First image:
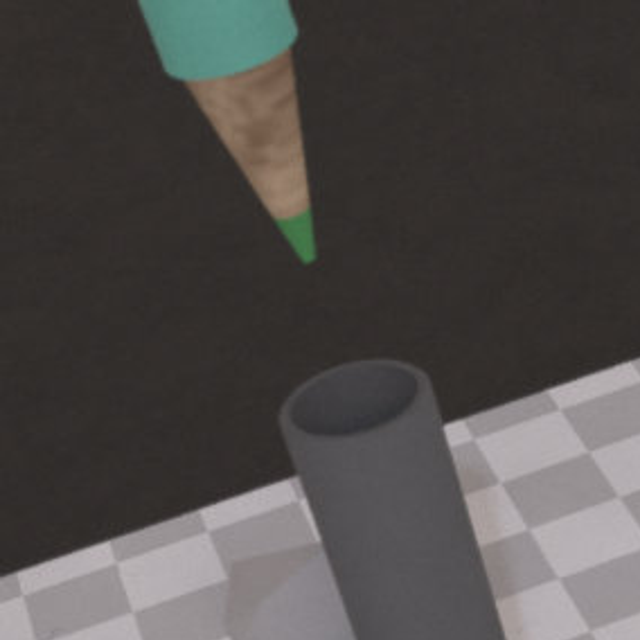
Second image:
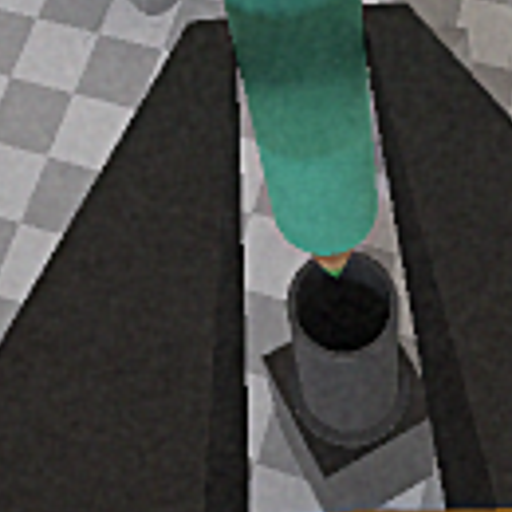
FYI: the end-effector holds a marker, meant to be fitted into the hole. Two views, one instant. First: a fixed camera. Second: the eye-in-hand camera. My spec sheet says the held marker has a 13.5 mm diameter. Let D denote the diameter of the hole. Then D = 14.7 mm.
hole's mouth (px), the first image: [354, 399]
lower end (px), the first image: [309, 259]
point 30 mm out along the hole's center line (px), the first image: [273, 150]
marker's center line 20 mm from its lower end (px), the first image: [243, 80]
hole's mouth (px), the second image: [342, 303]
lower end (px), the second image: [335, 272]
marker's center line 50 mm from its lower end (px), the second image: [309, 107]
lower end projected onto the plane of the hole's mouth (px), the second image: [339, 311]
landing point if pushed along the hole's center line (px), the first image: [356, 405]
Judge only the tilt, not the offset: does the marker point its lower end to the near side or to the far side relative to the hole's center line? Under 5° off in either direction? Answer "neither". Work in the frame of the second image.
neither
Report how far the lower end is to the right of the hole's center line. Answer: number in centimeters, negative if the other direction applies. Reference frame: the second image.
-0.1
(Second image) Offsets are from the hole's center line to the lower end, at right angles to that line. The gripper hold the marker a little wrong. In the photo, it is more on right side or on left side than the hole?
Left side
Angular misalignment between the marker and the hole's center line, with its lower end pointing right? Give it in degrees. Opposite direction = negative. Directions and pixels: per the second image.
1
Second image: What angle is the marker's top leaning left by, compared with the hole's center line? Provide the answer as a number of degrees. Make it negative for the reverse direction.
1
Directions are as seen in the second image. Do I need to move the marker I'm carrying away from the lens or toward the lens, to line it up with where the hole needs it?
I need to move it away from the lens.
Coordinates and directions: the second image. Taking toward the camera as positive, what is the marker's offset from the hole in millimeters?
1 mm
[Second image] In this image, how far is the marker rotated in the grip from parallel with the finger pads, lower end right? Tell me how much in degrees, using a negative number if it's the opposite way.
2
